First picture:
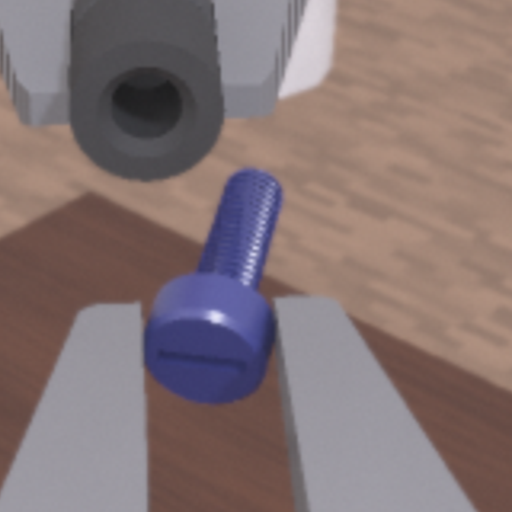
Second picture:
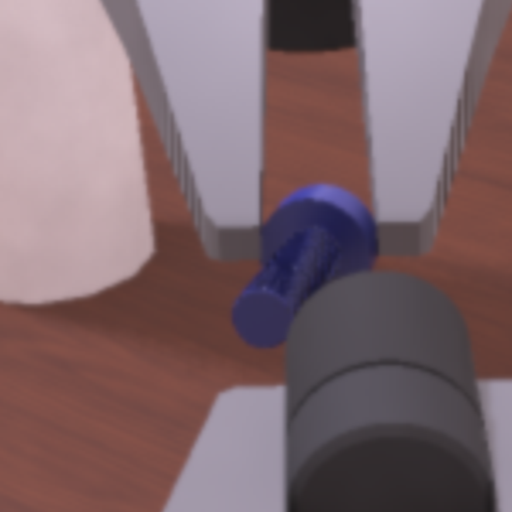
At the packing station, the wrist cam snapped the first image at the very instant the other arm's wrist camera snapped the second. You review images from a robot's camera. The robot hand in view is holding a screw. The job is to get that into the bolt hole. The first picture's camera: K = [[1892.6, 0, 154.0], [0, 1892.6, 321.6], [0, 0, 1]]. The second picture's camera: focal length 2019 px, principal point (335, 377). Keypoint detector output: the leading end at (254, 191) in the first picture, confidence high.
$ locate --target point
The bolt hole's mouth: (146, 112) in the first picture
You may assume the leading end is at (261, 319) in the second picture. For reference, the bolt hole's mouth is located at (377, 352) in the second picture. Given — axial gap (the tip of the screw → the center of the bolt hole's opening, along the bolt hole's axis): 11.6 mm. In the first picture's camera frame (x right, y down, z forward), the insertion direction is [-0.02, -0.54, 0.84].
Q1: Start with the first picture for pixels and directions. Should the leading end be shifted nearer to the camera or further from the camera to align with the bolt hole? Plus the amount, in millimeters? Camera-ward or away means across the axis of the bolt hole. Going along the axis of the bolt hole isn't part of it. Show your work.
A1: The first picture: leading end at (254, 191), bolt hole at (146, 112)
The second picture: leading end at (261, 319), bolt hole at (377, 352)
Let g be the gap along the axis, d the offset away from the first picture's camera, and s the offset to the right in the first picture
s ≈ 9.9 mm
In the first picture it looks 8.0 mm out along the axis: 0.44 g + 0.9 d - 0.05 s = 8.0
In the second picture it looks 3.8 mm out along the axis: 0.51 g - 0.85 d + 0.11 s = 3.8
Solving: g = 11.6 mm, d = 3.8 mm
=> nearer, 3.8 mm

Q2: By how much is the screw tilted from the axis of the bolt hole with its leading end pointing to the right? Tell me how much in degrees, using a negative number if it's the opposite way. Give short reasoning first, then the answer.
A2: Leading end at (254, 191)
20 mm back along its center line: (212, 327)
If it were straight, that would be at (270, 299)
The difference has a component of 59.6 px to the left
At about 11.31 px/mm, that's 59.6 / 11.31 = 5.3 mm
Its tail end leans asin(5.3 / 20) = 15° that way, so its leading end points to the right
=> 15

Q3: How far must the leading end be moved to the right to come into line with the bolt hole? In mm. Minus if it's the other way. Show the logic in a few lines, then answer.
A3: Leading end at (254, 191), bolt hole at (146, 112)
Gap along the axis ≈ 11.6 mm
Pushed straight in, it lands at (246, 136)
Its miss has a component of 97.3 px to the right
Scale that way ≈ 9.86 px/mm
Offset = 97.3 / 9.86 = 9.9 mm
=> -9.9

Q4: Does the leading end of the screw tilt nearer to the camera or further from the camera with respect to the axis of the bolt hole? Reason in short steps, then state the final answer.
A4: Leading end at (254, 191)
20 mm back along its center line: (212, 327)
If it were straight, that would be at (270, 299)
The difference has a component of 28.0 px further from the camera
At about 9.54 px/mm, that's 28.0 / 9.54 = 2.9 mm
Its tail end leans asin(2.9 / 20) = 8° that way, so its leading end points nearer to the camera
=> nearer
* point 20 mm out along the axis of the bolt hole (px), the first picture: (151, 208)
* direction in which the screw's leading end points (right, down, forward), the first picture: [0.23, -0.66, 0.72]
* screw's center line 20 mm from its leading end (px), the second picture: (315, 251)
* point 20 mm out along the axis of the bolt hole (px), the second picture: (369, 242)
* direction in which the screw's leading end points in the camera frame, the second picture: [-0.23, 0.37, -0.90]
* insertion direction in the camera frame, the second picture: [0.02, 0.52, -0.85]
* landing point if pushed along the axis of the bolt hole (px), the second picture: (260, 387)

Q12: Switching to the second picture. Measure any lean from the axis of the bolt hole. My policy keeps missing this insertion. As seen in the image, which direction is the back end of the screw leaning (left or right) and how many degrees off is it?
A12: Right, 15 degrees

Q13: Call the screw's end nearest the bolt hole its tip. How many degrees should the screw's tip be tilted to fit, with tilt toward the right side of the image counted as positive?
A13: 15°

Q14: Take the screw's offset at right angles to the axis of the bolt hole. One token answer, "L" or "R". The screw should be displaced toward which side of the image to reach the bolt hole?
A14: R

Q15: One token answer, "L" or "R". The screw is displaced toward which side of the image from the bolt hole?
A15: L
